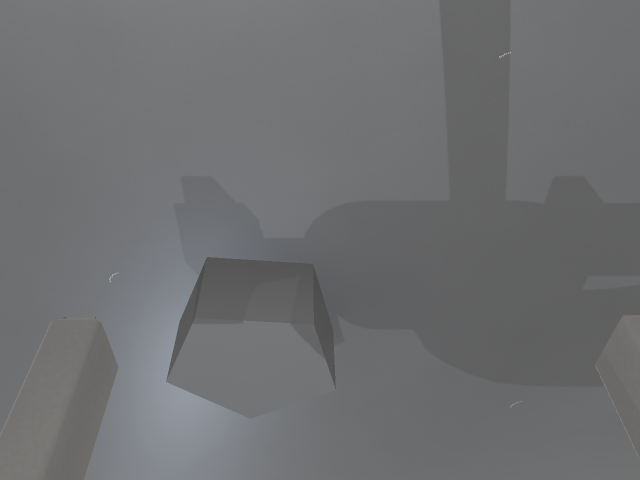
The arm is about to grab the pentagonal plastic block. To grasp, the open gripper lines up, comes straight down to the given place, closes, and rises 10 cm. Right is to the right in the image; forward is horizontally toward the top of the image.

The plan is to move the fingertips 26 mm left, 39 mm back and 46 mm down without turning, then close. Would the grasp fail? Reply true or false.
false

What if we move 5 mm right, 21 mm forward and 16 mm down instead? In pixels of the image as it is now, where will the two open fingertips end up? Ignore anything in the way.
(133, 200) and (629, 200)

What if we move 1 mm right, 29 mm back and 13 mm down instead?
(159, 370) and (543, 367)

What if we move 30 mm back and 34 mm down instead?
(173, 309) and (517, 307)
